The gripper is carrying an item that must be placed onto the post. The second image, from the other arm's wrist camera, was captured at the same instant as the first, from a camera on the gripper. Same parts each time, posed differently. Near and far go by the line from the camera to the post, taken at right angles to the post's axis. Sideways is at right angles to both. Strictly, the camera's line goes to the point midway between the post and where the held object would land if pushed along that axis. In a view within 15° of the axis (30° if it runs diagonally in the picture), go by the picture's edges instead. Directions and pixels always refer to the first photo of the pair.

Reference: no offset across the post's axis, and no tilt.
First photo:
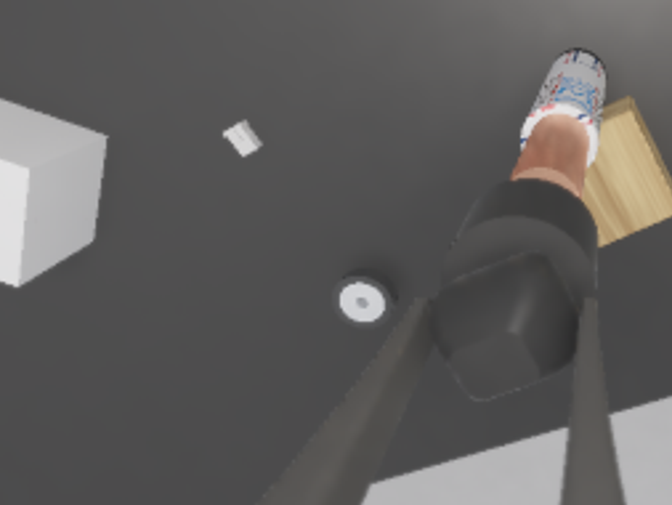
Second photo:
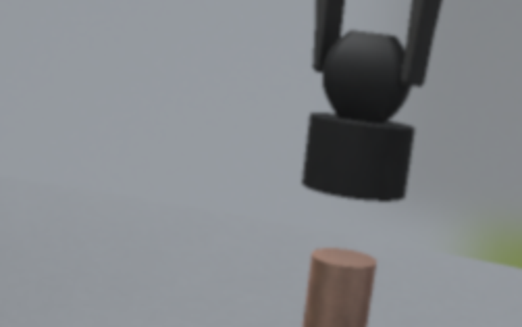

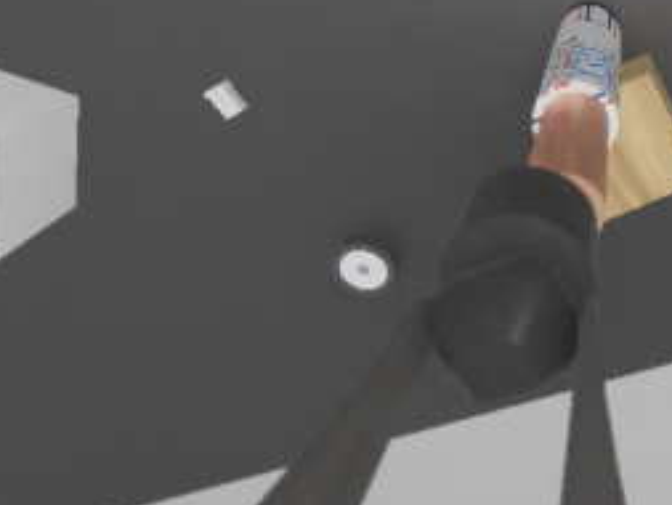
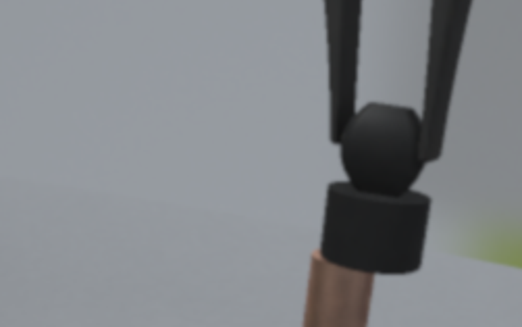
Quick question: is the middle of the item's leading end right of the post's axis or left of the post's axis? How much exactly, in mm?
6.5 mm left
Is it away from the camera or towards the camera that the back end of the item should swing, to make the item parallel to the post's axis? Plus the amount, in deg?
0°
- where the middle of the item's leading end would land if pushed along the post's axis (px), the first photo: (530, 224)
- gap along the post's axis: 0.8 mm

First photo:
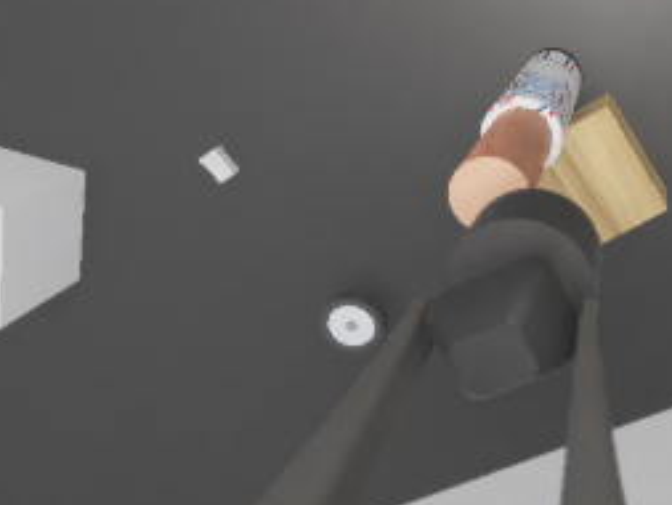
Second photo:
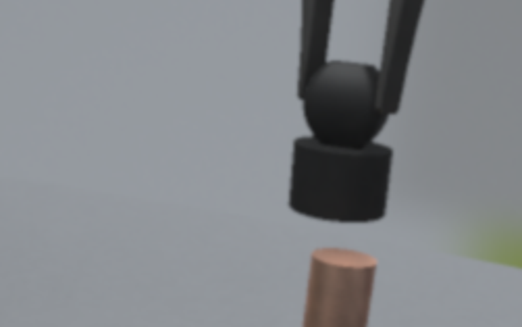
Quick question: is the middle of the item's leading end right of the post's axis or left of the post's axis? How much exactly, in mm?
15.2 mm right
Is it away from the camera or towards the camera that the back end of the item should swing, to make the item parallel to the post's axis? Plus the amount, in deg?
3° away
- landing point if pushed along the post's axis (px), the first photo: (540, 231)
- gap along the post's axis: 11.9 mm

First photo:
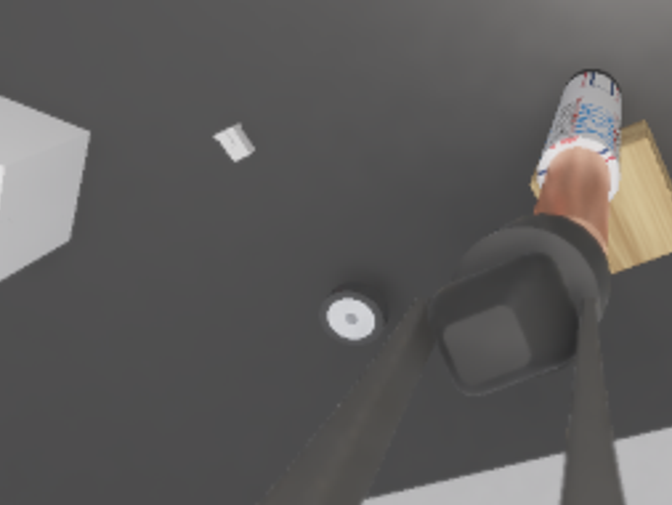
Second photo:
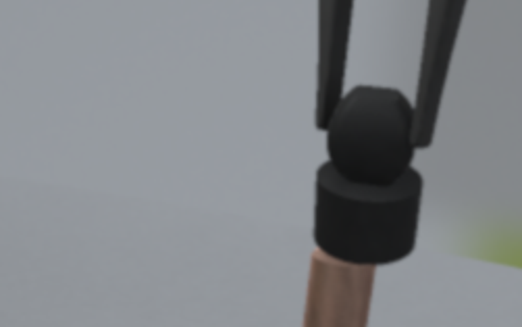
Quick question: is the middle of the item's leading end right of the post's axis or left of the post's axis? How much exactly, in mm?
3.6 mm left
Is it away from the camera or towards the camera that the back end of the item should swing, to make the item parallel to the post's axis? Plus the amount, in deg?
15° away
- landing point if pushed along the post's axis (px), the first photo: (548, 265)
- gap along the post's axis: 6.7 mm

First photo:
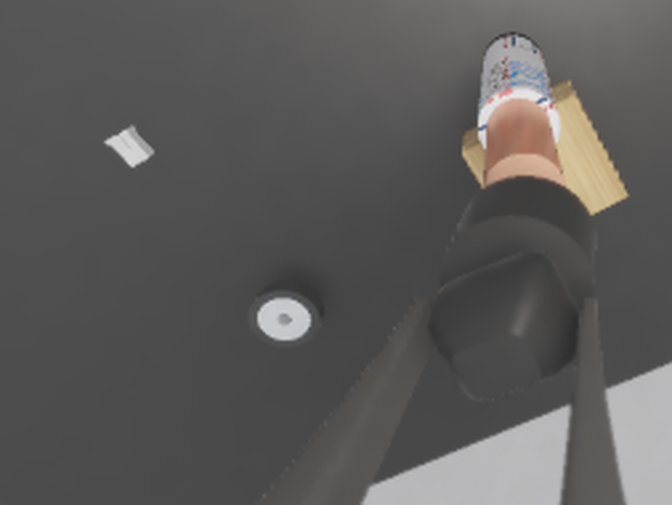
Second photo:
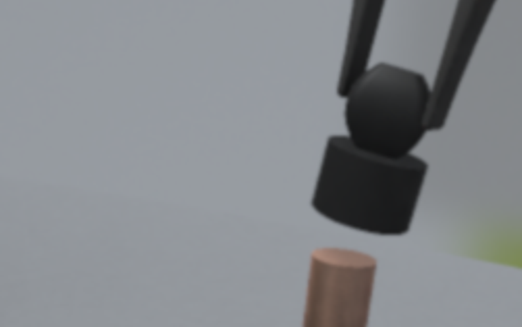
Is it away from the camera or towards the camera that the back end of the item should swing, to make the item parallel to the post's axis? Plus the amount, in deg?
0°
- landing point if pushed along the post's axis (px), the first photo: (526, 214)
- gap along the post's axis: 12.7 mm

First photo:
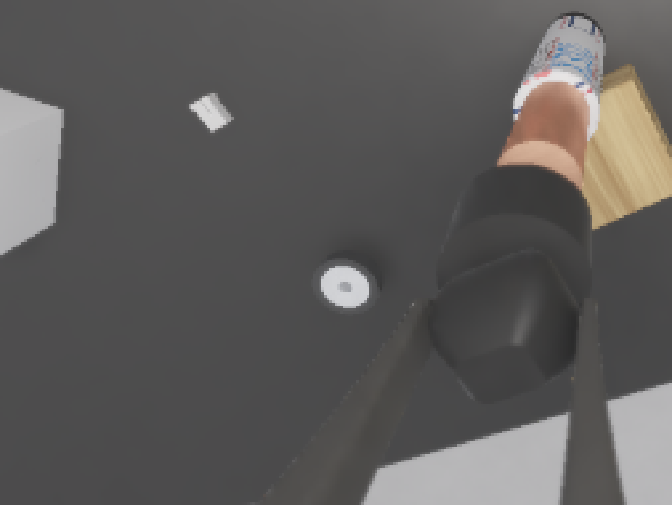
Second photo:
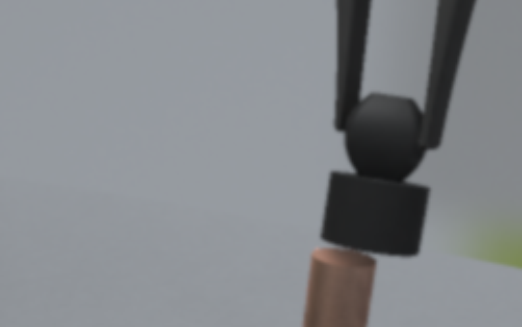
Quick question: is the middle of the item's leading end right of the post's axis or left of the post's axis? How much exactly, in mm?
0.8 mm left
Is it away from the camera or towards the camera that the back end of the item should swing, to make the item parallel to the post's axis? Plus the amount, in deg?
5° towards
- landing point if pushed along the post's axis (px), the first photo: (525, 216)
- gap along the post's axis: 3.4 mm
